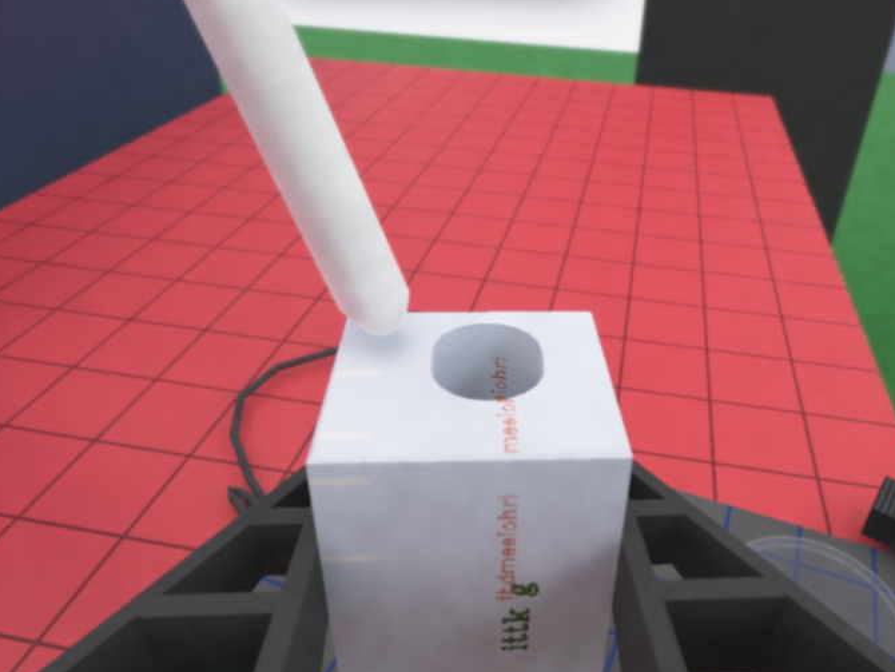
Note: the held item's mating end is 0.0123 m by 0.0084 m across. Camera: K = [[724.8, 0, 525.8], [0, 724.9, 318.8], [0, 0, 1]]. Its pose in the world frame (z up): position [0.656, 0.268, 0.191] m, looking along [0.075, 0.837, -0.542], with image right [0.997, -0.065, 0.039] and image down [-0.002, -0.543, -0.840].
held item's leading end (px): [384, 323]
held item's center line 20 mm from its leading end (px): [324, 195]
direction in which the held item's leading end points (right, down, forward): [0.29, 0.82, 0.49]
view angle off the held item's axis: 65°
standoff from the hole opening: 4 mm
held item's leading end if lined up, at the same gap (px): [487, 337]
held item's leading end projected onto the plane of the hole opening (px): [386, 344]
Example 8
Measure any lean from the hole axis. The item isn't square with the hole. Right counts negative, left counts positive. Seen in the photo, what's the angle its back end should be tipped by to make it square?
-19°
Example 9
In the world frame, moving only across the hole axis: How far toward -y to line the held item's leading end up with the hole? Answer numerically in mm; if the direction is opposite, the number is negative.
4
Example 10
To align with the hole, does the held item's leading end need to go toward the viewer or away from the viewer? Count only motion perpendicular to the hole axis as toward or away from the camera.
toward
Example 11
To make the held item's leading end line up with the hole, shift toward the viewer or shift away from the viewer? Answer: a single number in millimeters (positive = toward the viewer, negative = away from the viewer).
5
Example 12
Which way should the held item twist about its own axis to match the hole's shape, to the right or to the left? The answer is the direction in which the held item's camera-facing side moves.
left
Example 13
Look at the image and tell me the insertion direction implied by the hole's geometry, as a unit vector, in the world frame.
[0.00, -0.04, -1.00]
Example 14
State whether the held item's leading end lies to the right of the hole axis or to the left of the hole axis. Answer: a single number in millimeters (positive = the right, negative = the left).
-14
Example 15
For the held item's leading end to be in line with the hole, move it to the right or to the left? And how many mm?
14 mm right
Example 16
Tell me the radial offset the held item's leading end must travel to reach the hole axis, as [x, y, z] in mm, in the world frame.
[14.5, -3.9, 0.2]
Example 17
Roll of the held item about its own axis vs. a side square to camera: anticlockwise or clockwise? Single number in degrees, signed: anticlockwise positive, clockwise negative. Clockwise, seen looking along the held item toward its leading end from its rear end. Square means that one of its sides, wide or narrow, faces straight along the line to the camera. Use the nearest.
18
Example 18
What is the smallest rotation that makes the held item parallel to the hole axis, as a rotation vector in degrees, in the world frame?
[1, 19, -1]
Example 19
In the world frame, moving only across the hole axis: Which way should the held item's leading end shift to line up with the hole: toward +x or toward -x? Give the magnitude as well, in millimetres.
15 mm +x
